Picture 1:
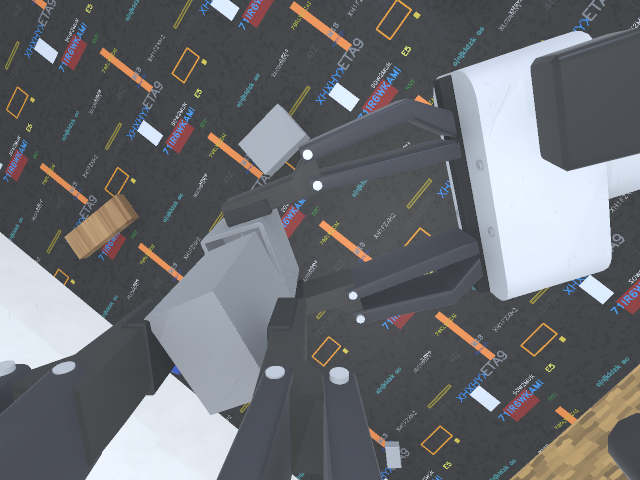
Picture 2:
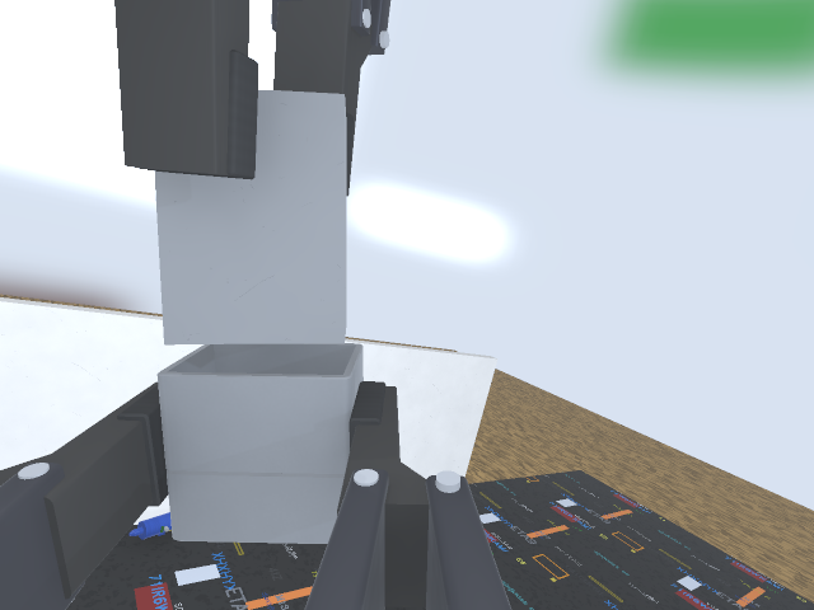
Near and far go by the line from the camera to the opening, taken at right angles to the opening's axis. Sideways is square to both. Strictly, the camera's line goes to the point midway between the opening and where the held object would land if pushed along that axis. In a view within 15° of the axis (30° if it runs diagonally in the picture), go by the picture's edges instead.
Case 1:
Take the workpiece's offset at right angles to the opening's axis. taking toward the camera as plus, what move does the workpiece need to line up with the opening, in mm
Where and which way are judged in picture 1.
-3 mm
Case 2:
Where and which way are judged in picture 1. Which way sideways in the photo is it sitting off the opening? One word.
right
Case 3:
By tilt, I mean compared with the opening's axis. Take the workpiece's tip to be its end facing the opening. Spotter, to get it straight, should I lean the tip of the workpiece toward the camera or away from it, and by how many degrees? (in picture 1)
Away from the camera, 2°
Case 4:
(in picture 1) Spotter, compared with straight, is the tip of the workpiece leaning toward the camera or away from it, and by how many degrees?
Toward the camera, 2°
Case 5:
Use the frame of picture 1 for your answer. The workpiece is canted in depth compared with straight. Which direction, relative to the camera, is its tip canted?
Toward the camera
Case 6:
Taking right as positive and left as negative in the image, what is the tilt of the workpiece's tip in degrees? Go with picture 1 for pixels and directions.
2°
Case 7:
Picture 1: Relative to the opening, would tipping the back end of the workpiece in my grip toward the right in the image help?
Yes
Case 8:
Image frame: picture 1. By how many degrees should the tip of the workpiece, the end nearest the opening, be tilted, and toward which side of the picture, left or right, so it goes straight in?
2° to the left
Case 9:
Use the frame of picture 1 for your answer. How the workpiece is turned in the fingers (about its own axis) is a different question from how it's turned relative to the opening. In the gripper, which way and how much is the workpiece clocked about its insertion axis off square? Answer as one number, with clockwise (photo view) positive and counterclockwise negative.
-25°
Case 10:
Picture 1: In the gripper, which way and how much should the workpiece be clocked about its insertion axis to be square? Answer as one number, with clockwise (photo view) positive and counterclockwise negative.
25°
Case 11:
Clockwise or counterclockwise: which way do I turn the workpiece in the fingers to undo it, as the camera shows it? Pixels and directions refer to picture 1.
clockwise
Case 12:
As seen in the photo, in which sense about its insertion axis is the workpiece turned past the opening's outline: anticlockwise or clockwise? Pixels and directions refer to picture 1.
anticlockwise
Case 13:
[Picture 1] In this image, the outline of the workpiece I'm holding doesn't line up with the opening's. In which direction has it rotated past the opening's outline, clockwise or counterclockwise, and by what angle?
Counterclockwise, 7°.
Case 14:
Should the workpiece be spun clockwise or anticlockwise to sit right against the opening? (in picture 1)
clockwise
